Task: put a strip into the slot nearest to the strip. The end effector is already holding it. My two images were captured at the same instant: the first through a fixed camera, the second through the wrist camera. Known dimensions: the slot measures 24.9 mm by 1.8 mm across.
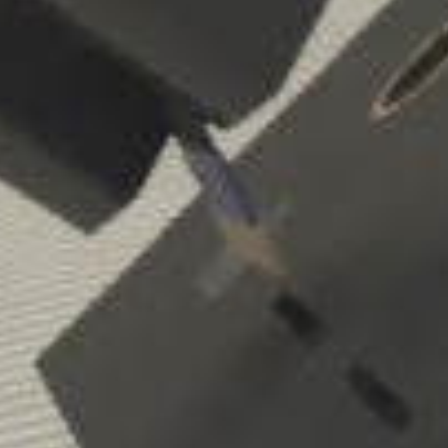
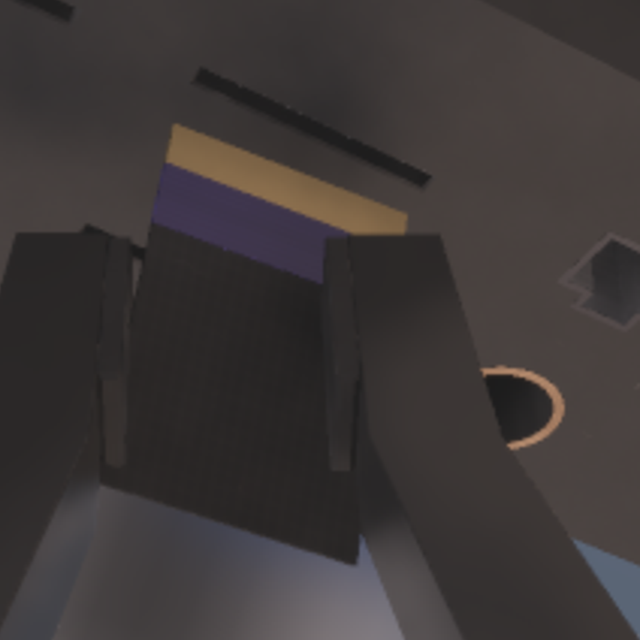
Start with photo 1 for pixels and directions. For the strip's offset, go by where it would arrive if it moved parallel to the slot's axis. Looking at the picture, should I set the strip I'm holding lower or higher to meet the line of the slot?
lower
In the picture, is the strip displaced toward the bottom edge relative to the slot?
No
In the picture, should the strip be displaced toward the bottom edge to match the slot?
Yes
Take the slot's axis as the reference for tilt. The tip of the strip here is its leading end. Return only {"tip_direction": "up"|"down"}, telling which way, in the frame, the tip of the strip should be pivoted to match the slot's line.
{"tip_direction": "up"}
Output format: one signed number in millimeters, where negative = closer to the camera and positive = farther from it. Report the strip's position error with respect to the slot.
-1.7
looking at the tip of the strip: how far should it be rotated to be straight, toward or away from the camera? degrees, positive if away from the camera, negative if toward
+3°
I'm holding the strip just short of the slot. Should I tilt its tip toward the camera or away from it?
Away from the camera.
